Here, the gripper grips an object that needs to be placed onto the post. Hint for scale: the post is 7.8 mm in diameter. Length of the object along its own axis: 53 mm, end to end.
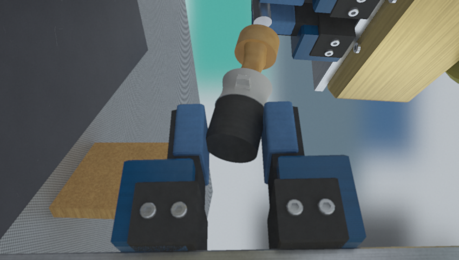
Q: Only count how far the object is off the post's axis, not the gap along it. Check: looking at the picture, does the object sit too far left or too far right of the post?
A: Too far left

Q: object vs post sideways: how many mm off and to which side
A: 2.1 mm, left

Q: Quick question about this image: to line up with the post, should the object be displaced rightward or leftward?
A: It should be displaced rightward.

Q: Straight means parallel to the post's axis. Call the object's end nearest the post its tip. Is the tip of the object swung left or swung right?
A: It's swung right.

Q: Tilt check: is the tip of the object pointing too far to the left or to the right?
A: right

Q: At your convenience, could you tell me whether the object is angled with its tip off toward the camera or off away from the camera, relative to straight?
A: Away

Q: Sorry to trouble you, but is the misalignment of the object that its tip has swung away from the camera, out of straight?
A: Yes
